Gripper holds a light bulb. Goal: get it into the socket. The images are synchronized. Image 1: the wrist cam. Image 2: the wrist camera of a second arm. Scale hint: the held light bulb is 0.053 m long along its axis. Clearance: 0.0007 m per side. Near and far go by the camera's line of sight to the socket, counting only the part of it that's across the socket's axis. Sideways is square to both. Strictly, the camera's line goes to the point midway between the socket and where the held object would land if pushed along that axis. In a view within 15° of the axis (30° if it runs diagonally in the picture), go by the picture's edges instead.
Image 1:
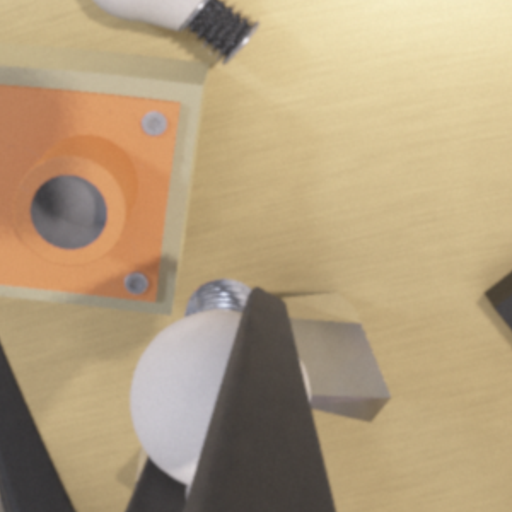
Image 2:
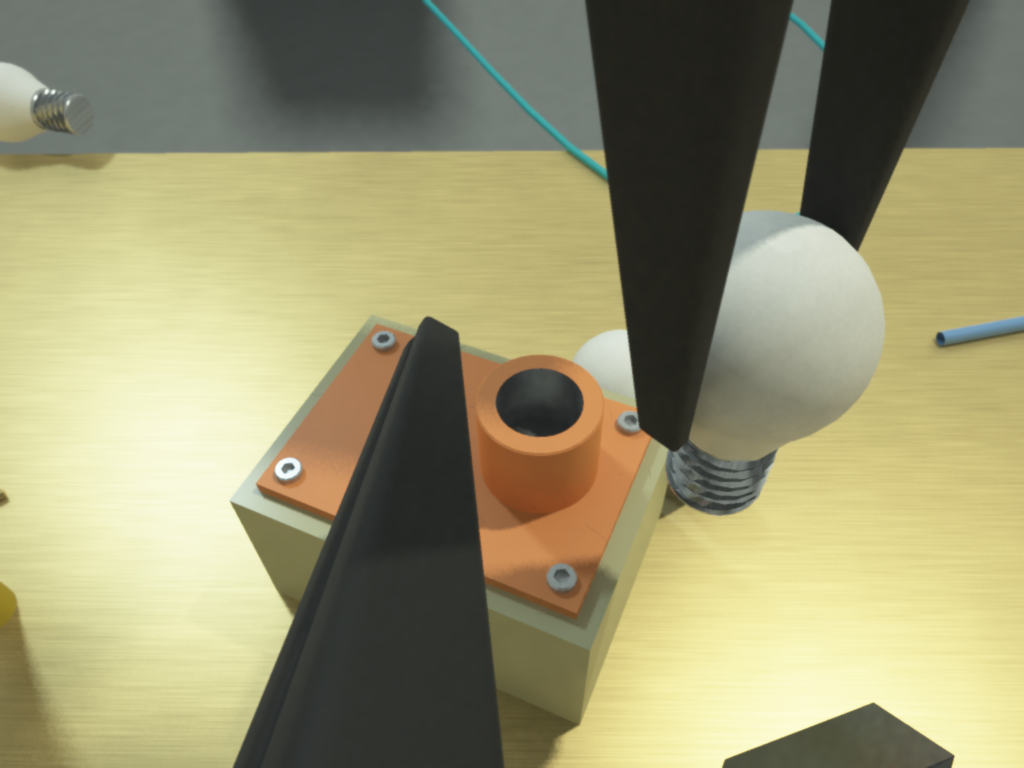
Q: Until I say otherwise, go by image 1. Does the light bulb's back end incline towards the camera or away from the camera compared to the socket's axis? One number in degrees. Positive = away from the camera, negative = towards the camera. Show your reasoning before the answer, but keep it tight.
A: If it were straight, the light bulb would be seen about 25° from end-on
It's seen about 25° from end-on
Its back end leans 25 - 25 = 0°
=> 0
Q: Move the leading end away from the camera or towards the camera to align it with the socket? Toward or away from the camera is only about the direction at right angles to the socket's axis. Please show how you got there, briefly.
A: Image 1: leading end at [223, 311], socket at [68, 212]
Image 2: leading end at [713, 476], socket at [539, 401]
Let g be the gap along the axis, d the offset away from image 1's camera, and s the offset to the right in image 1
s ≈ 39.8 mm
In image 1 it looks 0.2 mm out along the axis: 0.37 g + 0.89 d - 0.28 s = 0.2
In image 2 it looks -12.5 mm out along the axis: 0.62 g - 0.66 d - 0.42 s = -12.5
Solving: g = 14.1 mm, d = 6.9 mm
=> towards
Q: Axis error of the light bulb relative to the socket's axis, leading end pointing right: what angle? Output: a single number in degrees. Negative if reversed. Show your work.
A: Leading end at [223, 311]
20 mm back along its center line: [221, 355]
If it were straight, that would be at [221, 355]
The difference has a component of 0.0 px left
At about 5.03 px/mm, that's 0.0 / 5.03 = 0.0 mm
Its back end leans asin(0.0 / 20) = 0° that way
=> 0
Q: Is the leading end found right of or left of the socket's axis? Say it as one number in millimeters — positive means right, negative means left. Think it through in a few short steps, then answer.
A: Leading end at [223, 311], socket at [68, 212]
Gap along the axis ≈ 13.8 mm
Pushed straight in, it lands at [224, 286]
Its miss has a component of 171.3 px right
Scale that way ≈ 4.31 px/mm
Offset = 171.3 / 4.31 = 39.7 mm
=> 39.7
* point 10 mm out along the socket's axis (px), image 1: [59, 227]
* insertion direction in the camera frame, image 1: [-0.06, -0.54, 0.84]
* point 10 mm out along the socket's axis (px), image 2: [540, 370]
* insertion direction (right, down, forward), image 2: [0.02, 0.64, 0.77]
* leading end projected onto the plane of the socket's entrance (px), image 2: [700, 517]
